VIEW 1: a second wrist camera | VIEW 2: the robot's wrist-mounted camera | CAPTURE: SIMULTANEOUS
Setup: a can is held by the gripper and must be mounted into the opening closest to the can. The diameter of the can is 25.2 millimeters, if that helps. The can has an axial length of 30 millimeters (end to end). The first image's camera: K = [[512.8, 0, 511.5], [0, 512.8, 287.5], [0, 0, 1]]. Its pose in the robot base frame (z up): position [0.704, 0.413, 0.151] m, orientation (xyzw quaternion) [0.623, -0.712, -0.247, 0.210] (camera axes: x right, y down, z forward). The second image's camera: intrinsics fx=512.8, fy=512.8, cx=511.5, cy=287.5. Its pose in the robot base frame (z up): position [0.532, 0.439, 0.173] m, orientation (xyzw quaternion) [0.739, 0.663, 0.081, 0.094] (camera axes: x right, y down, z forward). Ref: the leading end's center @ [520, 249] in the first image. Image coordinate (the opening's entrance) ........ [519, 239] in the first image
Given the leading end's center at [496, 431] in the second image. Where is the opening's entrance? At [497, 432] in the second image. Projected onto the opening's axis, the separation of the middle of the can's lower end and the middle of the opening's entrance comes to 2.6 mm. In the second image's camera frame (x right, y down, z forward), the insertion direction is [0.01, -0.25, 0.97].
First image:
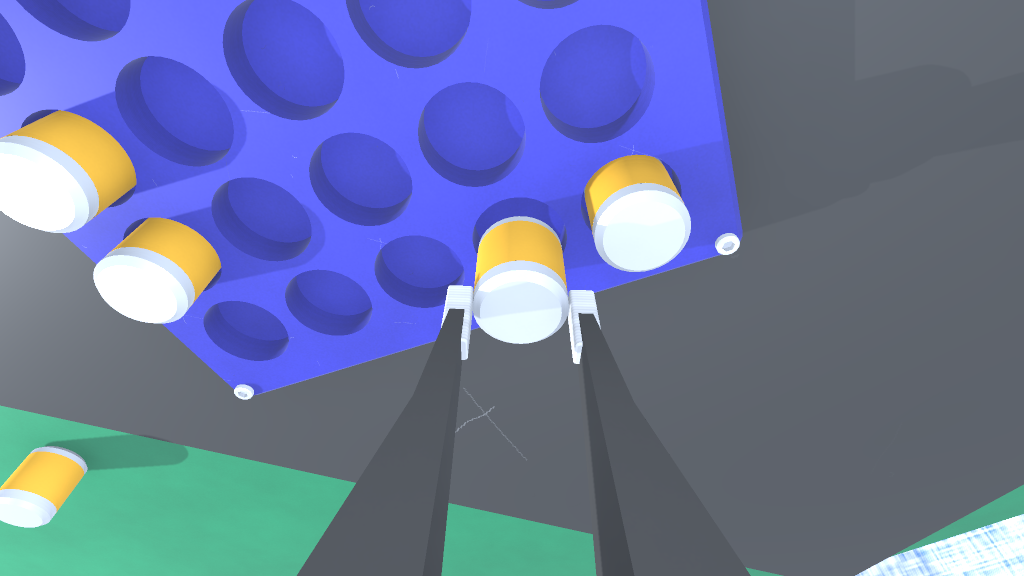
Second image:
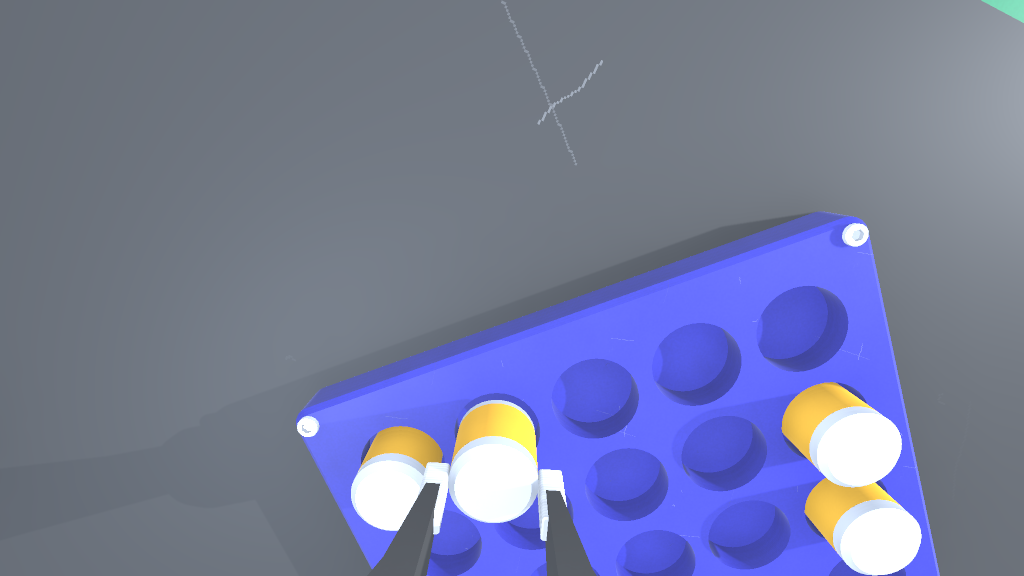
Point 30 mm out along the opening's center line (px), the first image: [520, 301]
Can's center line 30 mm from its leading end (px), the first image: [520, 313]
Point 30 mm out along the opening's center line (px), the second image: [493, 488]
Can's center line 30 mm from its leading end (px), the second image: [493, 488]
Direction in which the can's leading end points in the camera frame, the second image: [0.01, -0.25, 0.97]
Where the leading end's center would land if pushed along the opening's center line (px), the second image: [497, 427]
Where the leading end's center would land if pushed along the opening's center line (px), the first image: [519, 244]
